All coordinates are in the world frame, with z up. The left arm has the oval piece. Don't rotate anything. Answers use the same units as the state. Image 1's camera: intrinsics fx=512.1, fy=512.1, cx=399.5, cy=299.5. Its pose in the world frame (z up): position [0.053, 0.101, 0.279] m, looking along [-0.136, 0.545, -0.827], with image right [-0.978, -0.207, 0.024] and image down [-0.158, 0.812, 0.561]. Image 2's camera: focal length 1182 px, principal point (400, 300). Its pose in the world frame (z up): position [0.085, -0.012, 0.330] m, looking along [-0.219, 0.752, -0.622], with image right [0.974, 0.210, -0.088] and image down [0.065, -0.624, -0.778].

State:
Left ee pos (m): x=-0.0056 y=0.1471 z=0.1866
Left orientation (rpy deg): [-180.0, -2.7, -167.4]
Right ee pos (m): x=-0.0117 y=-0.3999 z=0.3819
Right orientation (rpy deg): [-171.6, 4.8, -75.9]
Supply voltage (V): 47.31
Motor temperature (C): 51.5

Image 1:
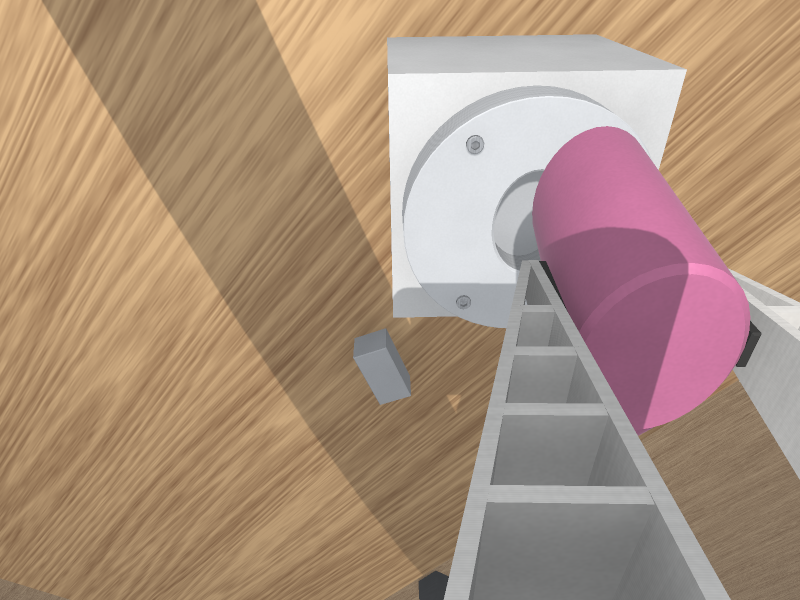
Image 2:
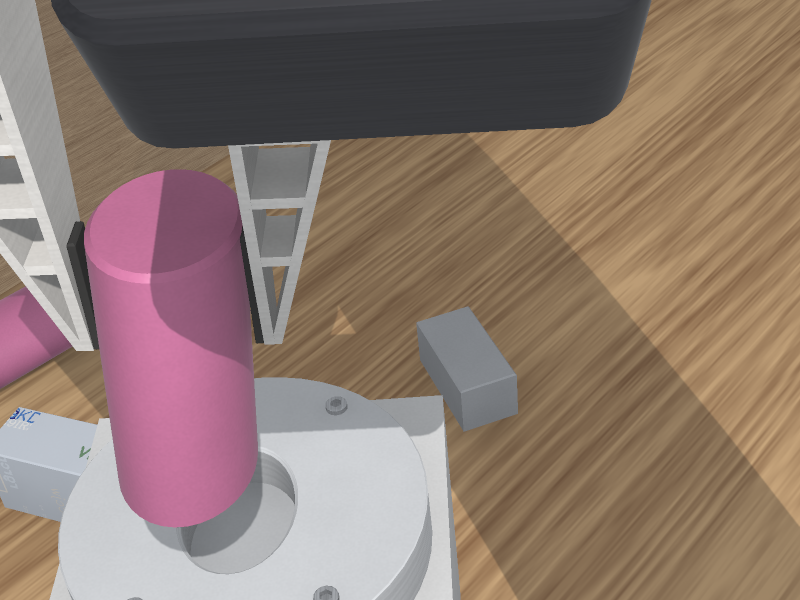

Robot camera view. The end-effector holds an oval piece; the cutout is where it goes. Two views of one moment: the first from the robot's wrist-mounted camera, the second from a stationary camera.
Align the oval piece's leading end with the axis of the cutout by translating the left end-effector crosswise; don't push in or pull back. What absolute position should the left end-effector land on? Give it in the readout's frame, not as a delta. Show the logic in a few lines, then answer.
Now at x=-0.0056 y=0.1471 z=0.1866
Move by x=-0.0079 y=0.0291 z=0.0000
x: -0.0056 - 0.0079 = -0.0135
y: 0.1471 + 0.0291 = 0.1762
z: 0.1866 + 0.0000 = 0.1866
Answer: x=-0.0135 y=0.1762 z=0.1866
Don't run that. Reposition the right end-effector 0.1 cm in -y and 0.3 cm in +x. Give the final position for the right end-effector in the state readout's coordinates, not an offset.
x=-0.0087 y=-0.4009 z=0.3819
